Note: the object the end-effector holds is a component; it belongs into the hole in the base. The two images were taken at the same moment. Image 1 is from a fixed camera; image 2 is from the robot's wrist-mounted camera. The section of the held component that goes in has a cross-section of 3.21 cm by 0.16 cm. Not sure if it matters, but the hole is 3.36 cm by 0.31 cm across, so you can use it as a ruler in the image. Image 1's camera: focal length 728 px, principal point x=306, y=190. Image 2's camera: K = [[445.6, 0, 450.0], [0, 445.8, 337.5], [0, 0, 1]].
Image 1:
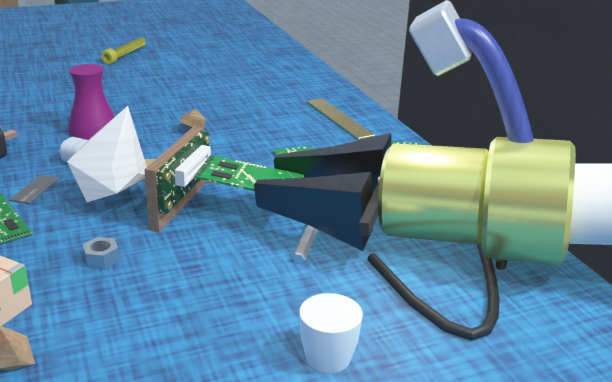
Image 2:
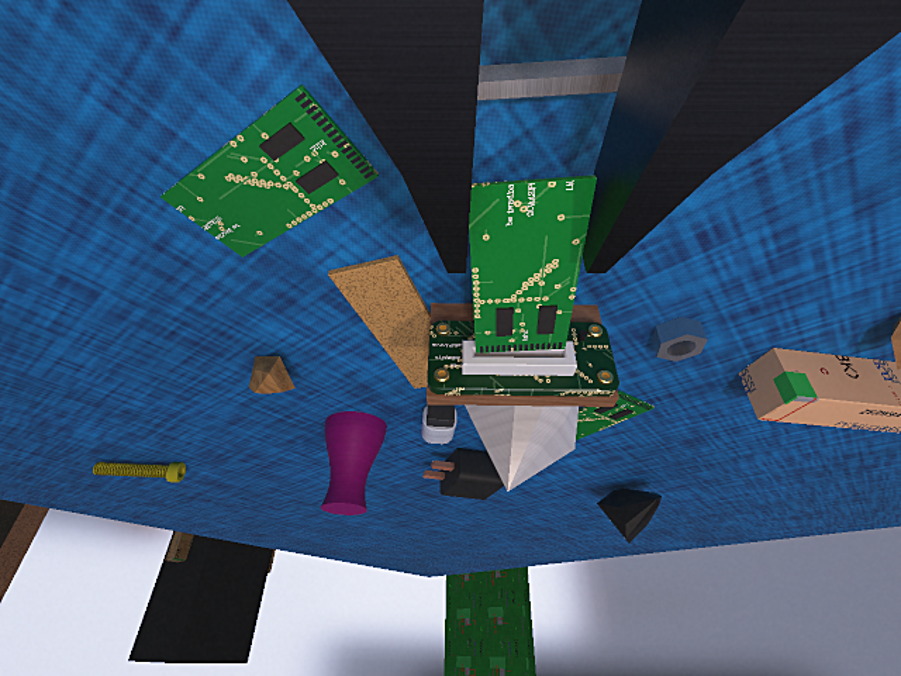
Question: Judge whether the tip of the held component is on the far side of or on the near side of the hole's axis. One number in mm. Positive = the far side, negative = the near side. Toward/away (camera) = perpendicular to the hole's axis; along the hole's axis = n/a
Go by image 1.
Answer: -0.3
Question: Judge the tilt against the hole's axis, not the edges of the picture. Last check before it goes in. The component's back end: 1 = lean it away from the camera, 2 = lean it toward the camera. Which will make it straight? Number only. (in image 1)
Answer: 2
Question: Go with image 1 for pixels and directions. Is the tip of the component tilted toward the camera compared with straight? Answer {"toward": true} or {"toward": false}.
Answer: {"toward": true}
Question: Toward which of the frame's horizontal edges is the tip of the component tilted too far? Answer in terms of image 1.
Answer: Toward the top edge
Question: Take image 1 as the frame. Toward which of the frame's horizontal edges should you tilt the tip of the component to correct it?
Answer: Toward the bottom edge
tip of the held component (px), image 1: x=202, y=165
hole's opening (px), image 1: x=198, y=166
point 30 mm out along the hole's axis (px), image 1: x=239, y=173
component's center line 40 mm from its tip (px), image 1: x=259, y=178
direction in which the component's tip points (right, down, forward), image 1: [-0.97, -0.21, 0.14]
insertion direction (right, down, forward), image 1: [-0.95, -0.17, 0.25]
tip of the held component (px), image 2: x=519, y=349
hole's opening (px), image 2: x=518, y=352
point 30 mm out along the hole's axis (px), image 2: x=530, y=299
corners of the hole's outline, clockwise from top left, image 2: x=473, y=348, x=563, y=349, x=565, y=356, x=473, y=355
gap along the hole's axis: 2.9 mm
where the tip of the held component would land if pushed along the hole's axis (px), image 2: x=519, y=354
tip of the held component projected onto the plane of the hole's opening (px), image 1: x=198, y=165
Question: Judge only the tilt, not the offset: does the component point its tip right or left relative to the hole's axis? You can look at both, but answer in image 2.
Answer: right
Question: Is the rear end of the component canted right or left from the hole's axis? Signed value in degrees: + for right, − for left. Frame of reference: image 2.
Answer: -6
